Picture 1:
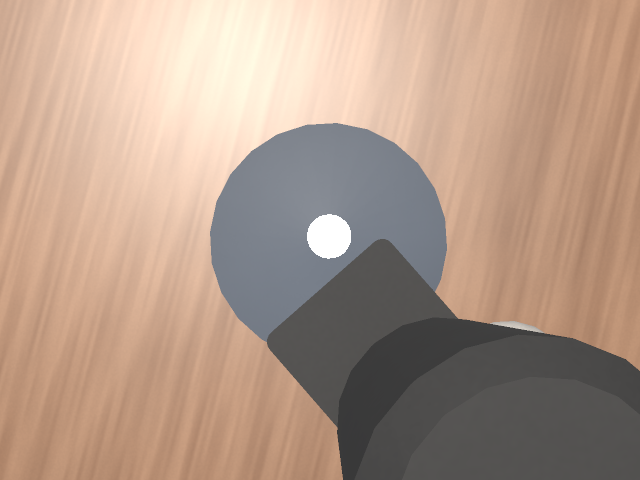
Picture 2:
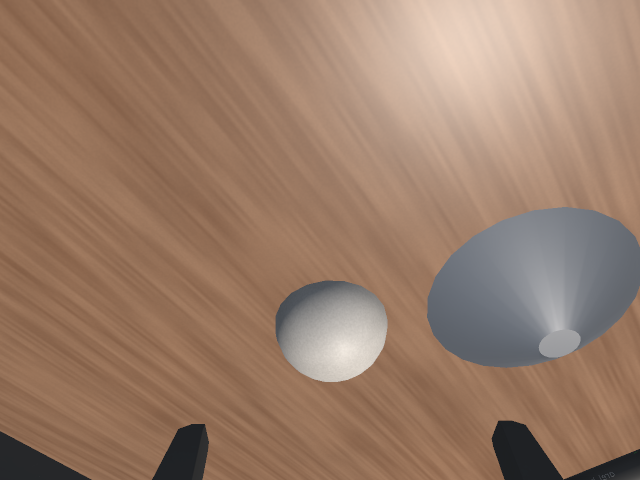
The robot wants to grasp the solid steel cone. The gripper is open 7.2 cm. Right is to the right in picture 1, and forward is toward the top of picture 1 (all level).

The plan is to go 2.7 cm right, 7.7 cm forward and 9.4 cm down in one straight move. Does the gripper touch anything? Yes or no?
Yes
